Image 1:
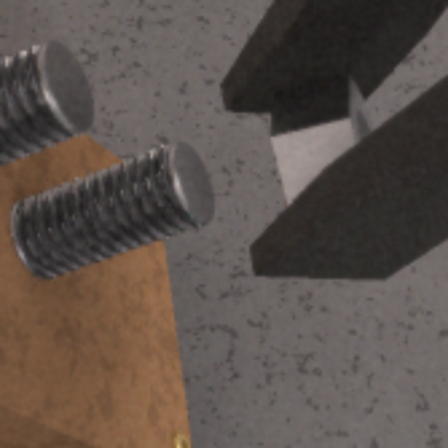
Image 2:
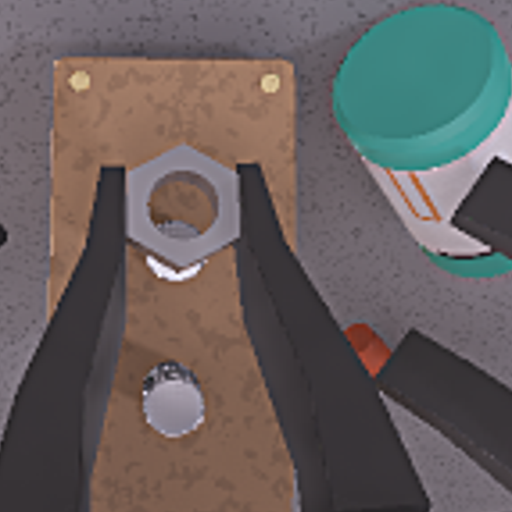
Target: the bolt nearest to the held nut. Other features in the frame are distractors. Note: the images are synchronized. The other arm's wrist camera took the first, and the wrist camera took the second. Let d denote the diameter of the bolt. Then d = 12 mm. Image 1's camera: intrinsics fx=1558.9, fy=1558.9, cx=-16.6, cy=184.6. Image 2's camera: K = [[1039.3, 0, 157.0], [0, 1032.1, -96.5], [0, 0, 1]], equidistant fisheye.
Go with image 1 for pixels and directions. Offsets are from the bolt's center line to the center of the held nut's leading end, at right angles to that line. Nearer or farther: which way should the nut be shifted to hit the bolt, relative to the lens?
Nearer

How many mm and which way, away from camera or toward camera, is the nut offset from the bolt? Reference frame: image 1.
6.1 mm away from the camera.

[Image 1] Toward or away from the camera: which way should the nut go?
Toward the camera

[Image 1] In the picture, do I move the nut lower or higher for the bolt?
Move it higher in the picture.

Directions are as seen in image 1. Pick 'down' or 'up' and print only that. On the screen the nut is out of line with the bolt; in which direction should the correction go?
up

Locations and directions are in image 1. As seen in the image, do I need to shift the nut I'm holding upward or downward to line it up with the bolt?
upward

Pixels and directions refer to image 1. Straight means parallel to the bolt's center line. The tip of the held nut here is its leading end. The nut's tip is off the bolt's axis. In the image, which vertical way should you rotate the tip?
Down

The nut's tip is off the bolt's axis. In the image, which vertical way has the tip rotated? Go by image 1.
Up

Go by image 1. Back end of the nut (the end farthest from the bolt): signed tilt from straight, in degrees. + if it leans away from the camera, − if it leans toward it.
7°
